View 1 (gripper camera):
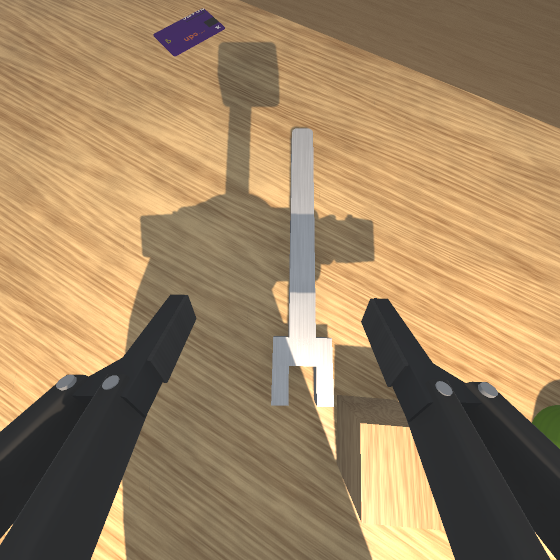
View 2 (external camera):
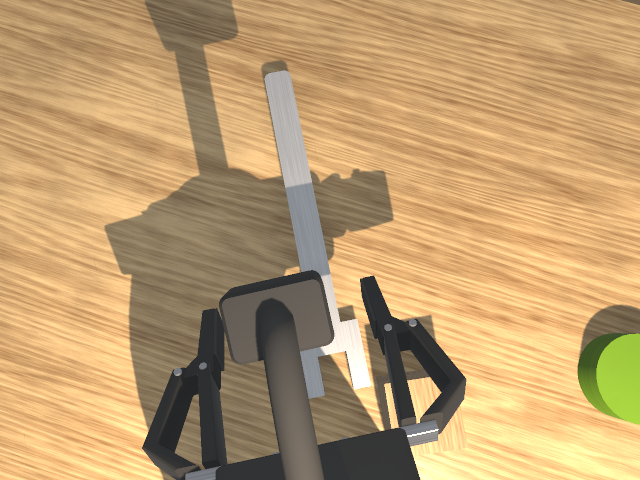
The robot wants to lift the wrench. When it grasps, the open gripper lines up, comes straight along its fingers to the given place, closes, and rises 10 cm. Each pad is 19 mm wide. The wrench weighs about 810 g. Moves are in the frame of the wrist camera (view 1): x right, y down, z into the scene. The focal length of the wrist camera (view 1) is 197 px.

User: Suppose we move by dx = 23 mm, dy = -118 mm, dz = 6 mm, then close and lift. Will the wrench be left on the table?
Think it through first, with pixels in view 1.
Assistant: Open fingertips: [236, 107] and [400, 110]
Their height above the table: 102 mm
Way in: clear.
Between the pads: nothing. They close 105 mm to the side of it.
Answer: Yes.

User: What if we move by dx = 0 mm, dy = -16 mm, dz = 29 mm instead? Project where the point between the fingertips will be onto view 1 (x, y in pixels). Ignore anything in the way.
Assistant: [279, 279]

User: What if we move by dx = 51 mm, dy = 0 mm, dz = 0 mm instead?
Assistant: [369, 308]

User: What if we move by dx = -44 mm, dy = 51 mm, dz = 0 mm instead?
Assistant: [201, 400]

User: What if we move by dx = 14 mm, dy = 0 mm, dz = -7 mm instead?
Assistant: [305, 310]

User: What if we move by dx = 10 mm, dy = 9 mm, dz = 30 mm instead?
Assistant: [293, 315]

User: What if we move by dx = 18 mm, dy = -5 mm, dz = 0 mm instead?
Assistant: [310, 299]

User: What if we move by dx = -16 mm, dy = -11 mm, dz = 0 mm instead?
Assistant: [250, 289]

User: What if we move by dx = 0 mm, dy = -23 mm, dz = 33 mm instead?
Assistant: [279, 271]
